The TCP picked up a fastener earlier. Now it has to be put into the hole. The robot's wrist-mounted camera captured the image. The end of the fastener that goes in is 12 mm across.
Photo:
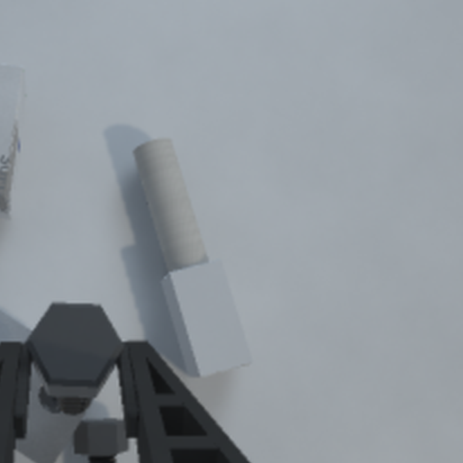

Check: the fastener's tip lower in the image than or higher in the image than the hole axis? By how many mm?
0 mm
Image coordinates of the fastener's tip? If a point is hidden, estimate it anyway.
(72, 396)
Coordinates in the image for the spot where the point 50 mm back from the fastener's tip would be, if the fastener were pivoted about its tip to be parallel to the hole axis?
(78, 402)
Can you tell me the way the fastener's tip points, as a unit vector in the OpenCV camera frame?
[-0.01, 0.40, 0.92]
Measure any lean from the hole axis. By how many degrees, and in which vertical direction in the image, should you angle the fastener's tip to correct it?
13° up
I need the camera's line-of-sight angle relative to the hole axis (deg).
2 degrees
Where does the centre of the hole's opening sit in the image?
(56, 395)
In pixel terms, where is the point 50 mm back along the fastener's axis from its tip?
(74, 350)
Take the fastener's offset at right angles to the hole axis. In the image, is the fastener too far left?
No
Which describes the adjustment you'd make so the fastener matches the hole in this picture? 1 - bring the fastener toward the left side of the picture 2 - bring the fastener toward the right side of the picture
1
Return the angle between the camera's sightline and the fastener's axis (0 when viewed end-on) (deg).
12 degrees
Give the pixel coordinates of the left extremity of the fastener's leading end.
(53, 396)
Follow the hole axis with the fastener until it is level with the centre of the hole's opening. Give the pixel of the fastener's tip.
(70, 393)
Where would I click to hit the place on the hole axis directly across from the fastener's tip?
(56, 397)
